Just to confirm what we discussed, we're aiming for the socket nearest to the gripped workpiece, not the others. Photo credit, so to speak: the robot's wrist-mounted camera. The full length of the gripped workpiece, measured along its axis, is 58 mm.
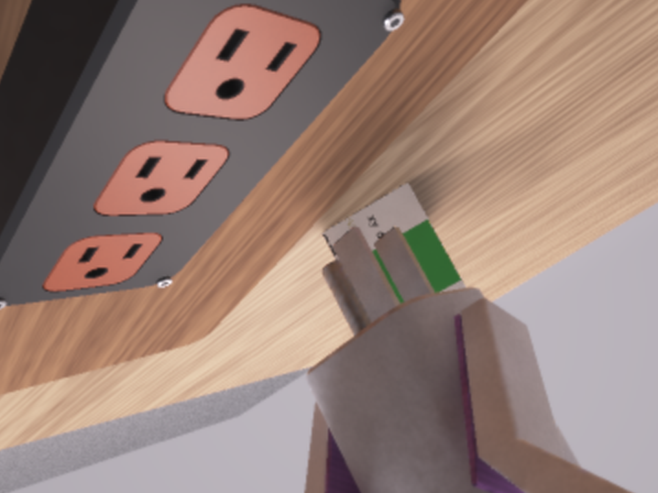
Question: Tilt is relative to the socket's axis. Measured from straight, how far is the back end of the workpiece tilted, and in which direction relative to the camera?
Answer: 2.2°, toward the camera
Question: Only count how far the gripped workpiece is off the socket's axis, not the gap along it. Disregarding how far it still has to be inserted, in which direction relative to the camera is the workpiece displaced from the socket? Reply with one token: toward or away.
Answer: away
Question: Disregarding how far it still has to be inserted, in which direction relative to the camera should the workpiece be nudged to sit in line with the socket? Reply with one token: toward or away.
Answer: toward
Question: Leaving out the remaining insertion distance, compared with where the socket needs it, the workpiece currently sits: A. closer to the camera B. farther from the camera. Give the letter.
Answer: B
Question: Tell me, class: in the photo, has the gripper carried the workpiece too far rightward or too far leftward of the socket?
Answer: It has carried it too far rightward.
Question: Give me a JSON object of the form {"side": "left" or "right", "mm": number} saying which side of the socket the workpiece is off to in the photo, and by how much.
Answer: {"side": "right", "mm": 1.8}
